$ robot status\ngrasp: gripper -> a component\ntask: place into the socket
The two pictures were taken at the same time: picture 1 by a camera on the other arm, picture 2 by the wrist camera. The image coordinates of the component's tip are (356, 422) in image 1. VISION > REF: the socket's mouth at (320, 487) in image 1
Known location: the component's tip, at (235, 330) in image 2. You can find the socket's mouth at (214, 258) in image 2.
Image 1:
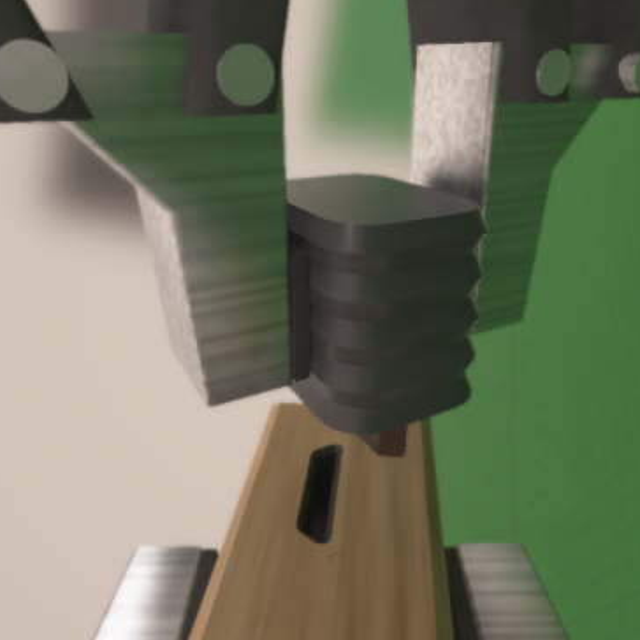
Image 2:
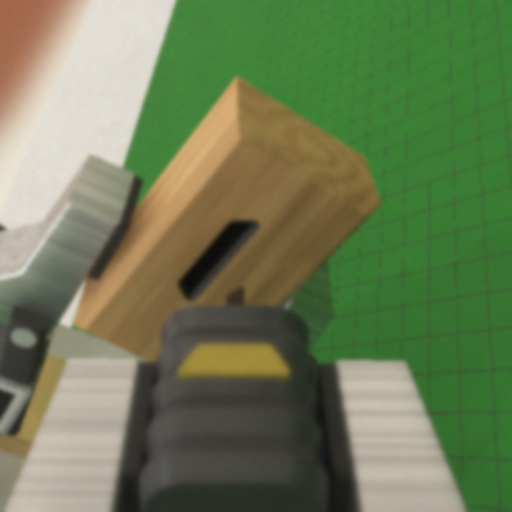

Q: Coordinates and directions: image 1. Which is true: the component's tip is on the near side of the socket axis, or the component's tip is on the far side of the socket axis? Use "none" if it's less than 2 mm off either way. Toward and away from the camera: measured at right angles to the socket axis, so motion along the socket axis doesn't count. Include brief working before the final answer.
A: Image 1: tip at (356, 422), socket at (320, 487)
Image 2: tip at (235, 330), socket at (214, 258)
Let g be the gap along the axis, d the offset away from image 1's camera, and s the offset to the right in image 1
s ≈ 4.7 mm
In image 1 it looks 7.7 mm out along the axis: 0.77 g + 0.64 d - 0.02 s = 7.7
In image 2 it looks 10.0 mm out along the axis: 0.66 g - 0.67 d + 0.34 s = 10.0
Solving: g = 11.3 mm, d = -1.4 mm
=> none
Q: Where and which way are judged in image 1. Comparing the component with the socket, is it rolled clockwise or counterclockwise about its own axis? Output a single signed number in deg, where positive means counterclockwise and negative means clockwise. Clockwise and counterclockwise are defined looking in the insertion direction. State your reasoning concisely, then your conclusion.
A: Across its tip, its midline runs from (348, 425) to (364, 420)
Matched to the socket, that would run from (346, 422) to (366, 423)
So it's rolled about 35° counterclockwise
=> 35
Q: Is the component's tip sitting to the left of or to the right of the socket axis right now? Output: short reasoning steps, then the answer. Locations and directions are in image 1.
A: Tip at (356, 422), socket at (320, 487)
Gap along the axis ≈ 11.4 mm
Pushed straight in, it lands at (354, 495)
Its miss has a component of 34.3 px right
Scale that way ≈ 7.35 px/mm
Offset = 34.3 / 7.35 = 4.7 mm
=> right
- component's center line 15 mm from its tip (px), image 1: (358, 315)
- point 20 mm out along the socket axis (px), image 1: (320, 357)
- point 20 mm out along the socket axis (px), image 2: (209, 362)
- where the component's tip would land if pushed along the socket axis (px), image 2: (235, 275)
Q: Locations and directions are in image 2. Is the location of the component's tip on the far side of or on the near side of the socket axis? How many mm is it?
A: 3.4 mm to the far side
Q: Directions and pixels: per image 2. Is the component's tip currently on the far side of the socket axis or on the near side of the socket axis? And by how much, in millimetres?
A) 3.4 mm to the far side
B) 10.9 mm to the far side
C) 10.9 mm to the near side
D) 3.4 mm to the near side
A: A
